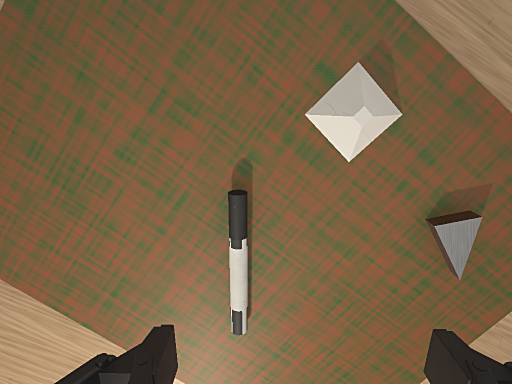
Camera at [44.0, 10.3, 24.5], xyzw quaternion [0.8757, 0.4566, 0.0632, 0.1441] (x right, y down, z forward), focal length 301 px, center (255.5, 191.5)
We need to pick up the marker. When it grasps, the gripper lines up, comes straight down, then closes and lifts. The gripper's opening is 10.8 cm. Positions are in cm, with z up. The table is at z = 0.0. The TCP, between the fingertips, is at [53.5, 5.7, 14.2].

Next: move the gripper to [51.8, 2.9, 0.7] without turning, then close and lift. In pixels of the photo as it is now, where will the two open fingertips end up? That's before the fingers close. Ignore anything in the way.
[181, 223] and [306, 224]

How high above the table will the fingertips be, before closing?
0.7 cm

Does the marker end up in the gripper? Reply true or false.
true

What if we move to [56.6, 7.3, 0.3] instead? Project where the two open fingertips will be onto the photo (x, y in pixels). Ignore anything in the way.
[255, 236] and [377, 237]

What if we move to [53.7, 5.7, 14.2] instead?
[177, 348] and [427, 353]

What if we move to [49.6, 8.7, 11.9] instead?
[184, 221] and [423, 223]

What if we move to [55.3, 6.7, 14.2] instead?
[219, 363] and [466, 368]

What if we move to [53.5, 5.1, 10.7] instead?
[184, 300] and [382, 303]

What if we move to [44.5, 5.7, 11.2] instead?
[68, 164] and [305, 166]
